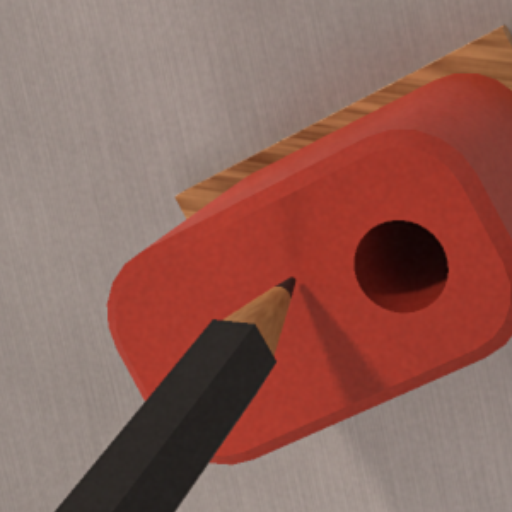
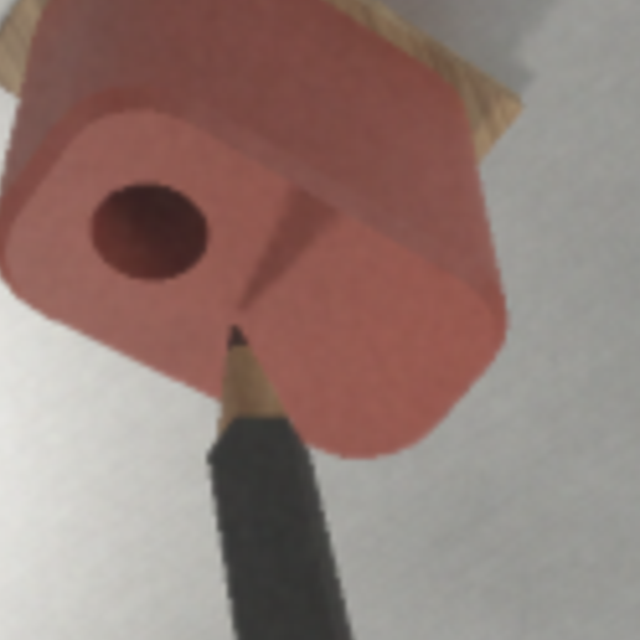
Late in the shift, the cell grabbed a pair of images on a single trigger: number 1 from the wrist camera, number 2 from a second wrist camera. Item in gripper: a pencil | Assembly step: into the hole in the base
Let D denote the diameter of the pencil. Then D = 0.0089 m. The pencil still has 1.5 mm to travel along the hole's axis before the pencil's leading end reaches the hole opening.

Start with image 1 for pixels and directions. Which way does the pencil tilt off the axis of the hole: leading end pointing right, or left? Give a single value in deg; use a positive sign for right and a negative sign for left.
1

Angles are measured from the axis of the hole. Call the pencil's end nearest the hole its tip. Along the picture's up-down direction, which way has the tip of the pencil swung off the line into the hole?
Upward

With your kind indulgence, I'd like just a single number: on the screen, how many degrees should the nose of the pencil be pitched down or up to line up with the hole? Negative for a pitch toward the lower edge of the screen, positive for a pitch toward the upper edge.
-6°

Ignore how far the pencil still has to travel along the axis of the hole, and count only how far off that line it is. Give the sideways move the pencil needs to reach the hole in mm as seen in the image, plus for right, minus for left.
+12.0 mm

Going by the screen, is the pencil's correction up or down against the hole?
The correction is up on the screen.
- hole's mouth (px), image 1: [400, 266]
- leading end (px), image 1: [292, 280]
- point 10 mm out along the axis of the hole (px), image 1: [381, 291]
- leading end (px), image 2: [234, 327]
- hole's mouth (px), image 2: [150, 233]
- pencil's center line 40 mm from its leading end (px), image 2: [284, 588]
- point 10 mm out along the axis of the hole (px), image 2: [144, 290]
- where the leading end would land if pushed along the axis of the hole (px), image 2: [234, 319]
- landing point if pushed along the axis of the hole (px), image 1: [295, 276]

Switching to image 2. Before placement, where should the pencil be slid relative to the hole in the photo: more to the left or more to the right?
It should be slid more to the left.
